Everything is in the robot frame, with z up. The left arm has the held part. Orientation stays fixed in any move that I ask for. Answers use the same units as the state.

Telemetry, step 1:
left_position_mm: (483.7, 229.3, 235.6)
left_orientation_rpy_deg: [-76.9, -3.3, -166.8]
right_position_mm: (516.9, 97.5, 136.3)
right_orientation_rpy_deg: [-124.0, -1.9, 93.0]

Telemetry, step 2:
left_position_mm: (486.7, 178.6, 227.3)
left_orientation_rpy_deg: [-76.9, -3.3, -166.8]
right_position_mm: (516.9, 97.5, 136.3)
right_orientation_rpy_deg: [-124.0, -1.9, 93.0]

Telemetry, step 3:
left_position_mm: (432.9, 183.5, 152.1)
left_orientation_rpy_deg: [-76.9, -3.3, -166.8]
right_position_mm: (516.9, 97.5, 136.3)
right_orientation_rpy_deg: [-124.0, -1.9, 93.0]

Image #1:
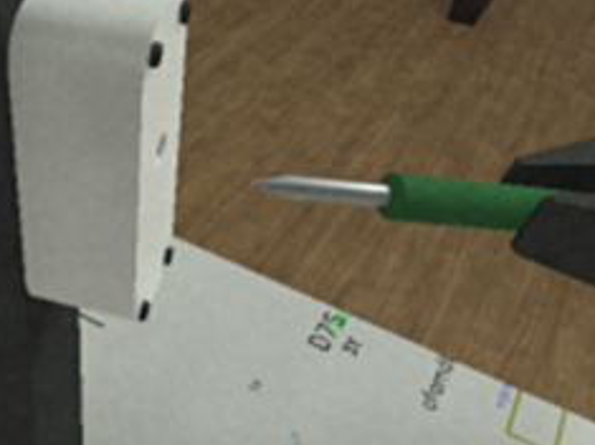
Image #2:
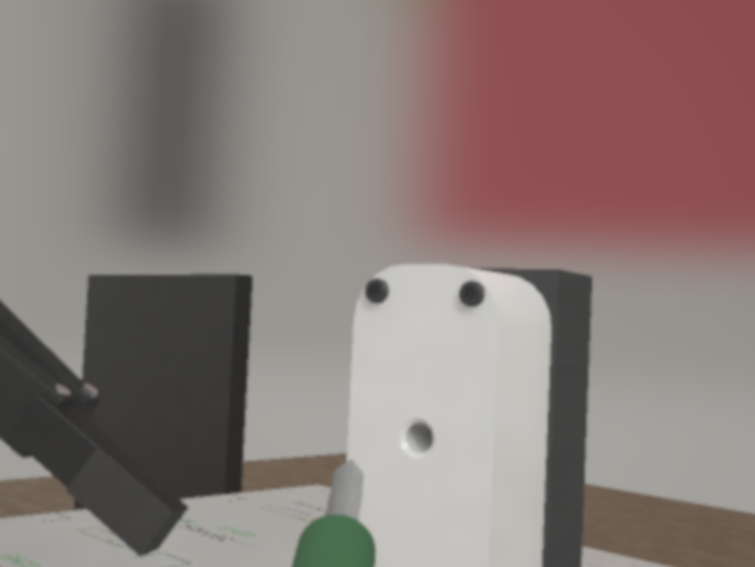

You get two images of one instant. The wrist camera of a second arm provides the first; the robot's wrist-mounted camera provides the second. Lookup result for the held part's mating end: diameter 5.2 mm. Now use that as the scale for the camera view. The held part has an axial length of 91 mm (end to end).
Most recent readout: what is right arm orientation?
[-124.0, -1.9, 93.0]
